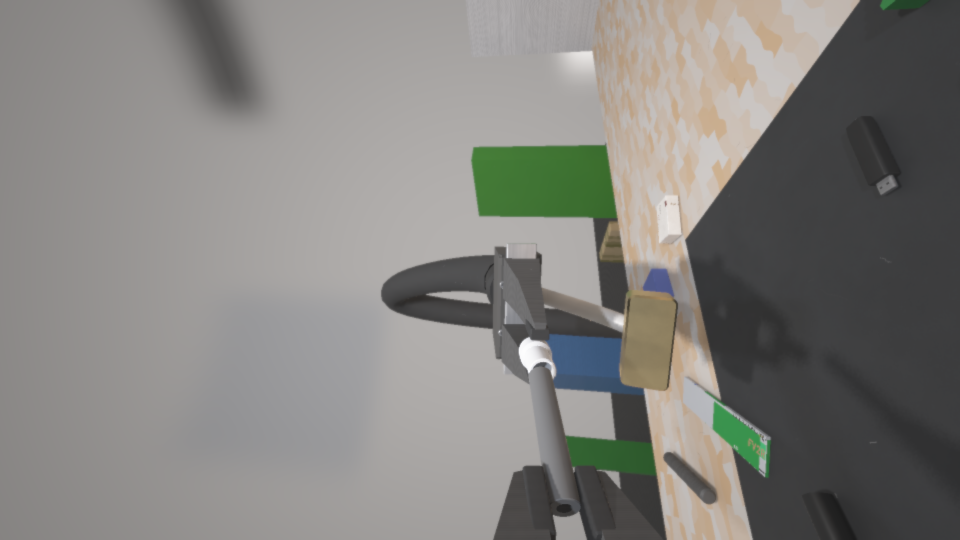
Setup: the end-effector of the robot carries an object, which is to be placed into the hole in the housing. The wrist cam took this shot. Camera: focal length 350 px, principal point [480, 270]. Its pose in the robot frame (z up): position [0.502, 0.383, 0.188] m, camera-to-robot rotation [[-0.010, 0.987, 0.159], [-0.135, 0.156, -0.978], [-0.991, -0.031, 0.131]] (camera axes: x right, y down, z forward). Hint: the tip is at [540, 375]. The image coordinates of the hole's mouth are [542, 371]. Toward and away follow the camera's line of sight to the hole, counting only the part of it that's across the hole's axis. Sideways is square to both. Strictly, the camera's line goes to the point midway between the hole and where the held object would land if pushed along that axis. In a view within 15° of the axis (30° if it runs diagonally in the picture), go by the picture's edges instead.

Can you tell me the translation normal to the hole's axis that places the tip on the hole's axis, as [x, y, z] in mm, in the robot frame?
[5.0, -0.5, -3.7]
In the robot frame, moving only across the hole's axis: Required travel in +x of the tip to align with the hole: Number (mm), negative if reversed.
5.0
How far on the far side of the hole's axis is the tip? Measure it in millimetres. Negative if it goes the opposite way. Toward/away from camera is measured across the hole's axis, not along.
-6.1
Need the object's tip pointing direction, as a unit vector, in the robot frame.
[-0.33, -0.94, 0.12]
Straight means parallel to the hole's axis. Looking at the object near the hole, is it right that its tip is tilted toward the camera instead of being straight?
Yes
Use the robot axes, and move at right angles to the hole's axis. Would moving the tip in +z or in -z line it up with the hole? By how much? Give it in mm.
-z, 3.7 mm
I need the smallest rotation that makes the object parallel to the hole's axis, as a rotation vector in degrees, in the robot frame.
[-1, 3, 19]
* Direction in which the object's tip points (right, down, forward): [0.01, -0.48, 0.88]
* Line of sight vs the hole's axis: 27°
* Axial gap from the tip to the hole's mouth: 13.4 mm
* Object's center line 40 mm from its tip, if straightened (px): [567, 444]
